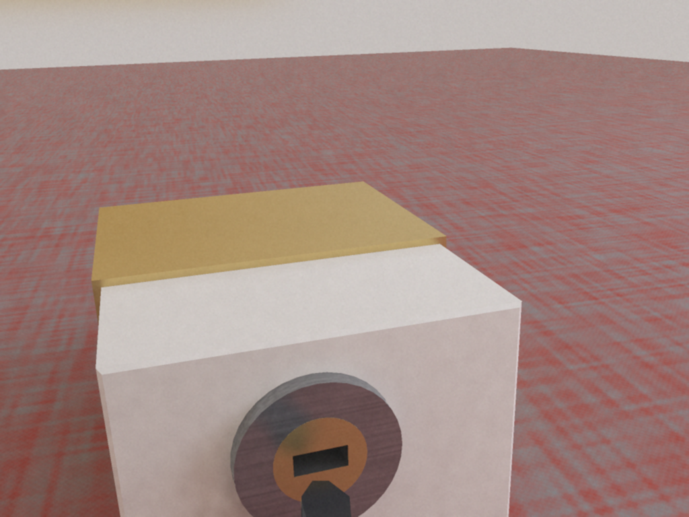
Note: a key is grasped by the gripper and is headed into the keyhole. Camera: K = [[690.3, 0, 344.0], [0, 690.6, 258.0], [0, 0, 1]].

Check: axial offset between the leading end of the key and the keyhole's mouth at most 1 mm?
no
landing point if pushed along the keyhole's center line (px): x=310, y=466

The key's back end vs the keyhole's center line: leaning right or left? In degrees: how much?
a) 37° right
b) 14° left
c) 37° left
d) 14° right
b

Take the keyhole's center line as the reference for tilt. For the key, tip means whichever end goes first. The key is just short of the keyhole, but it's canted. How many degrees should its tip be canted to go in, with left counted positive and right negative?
+14°

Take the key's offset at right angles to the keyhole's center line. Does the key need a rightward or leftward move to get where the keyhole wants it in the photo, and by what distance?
Rightward, 1.6 mm
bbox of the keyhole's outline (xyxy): [292, 444, 348, 477]
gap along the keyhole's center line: 5.1 mm
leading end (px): x=320, y=489
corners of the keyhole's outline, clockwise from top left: x=292, y=455, x=347, y=444, x=348, y=465, x=293, y=477
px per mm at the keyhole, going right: 7.6
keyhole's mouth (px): x=321, y=460

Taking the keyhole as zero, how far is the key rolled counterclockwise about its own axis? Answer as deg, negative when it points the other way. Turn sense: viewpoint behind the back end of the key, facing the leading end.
-4
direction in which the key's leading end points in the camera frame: [-0.05, -0.33, 0.94]

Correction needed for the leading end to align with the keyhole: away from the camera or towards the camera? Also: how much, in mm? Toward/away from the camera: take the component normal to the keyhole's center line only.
0.0 mm

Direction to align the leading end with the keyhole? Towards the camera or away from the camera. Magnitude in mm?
0.0 mm
